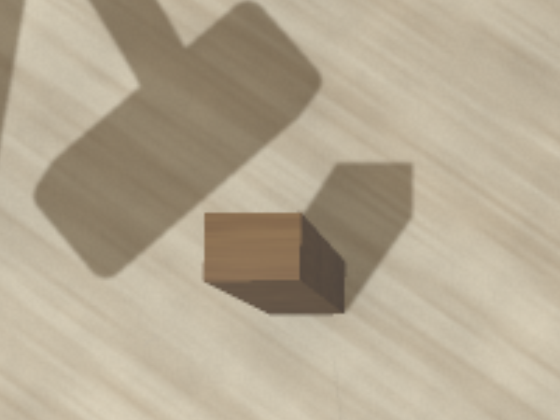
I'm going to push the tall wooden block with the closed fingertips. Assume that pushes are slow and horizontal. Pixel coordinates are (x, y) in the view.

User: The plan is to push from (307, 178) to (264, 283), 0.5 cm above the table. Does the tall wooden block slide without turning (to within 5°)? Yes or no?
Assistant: No
